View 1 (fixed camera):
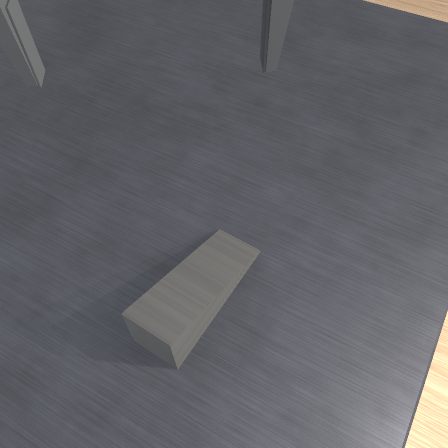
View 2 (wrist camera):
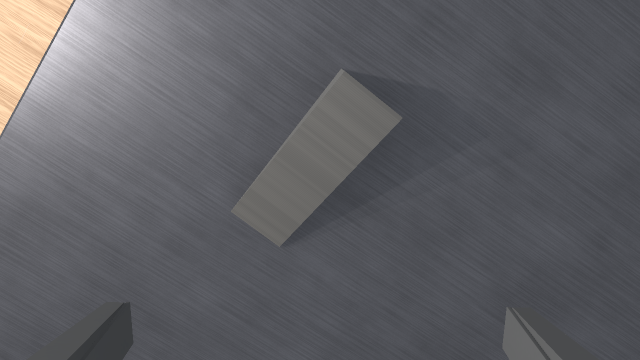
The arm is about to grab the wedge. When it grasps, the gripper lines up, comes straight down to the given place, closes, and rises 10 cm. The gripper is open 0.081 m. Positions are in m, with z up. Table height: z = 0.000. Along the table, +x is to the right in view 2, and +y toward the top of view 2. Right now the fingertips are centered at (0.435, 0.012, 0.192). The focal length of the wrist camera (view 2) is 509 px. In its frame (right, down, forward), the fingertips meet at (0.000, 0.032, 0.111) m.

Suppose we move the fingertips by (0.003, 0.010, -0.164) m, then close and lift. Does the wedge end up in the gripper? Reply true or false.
false

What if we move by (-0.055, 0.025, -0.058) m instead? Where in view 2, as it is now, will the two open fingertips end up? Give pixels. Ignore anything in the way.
(19, 157) and (274, 160)

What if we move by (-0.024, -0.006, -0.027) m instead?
(80, 291) and (378, 294)

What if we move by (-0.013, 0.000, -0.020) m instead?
(108, 282) and (425, 286)

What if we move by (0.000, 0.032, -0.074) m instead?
(201, 127) and (437, 130)
